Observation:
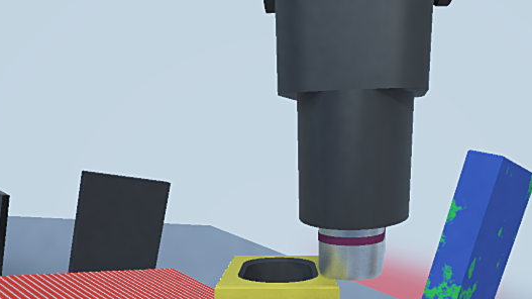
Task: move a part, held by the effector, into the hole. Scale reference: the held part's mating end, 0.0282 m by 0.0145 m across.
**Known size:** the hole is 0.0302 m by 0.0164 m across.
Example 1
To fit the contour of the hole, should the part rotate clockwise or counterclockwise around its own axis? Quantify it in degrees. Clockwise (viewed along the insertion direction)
12° counterclockwise
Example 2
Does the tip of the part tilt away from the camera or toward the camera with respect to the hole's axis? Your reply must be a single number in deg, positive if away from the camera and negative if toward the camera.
4
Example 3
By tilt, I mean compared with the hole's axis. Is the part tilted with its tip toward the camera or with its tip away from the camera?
It's tilted 4° with its tip away from the camera.
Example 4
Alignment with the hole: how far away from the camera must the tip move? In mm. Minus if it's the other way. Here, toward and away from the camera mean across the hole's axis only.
0.0
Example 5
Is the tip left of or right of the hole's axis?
Right
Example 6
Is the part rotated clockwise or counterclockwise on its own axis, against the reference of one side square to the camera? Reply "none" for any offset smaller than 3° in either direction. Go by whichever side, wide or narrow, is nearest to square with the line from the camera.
Clockwise
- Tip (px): (353, 264)
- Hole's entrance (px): (278, 268)
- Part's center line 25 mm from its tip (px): (354, 156)
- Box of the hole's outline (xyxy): [242, 257, 313, 281]
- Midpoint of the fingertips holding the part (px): (355, 8)
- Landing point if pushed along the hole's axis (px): (352, 269)
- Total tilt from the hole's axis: 4°
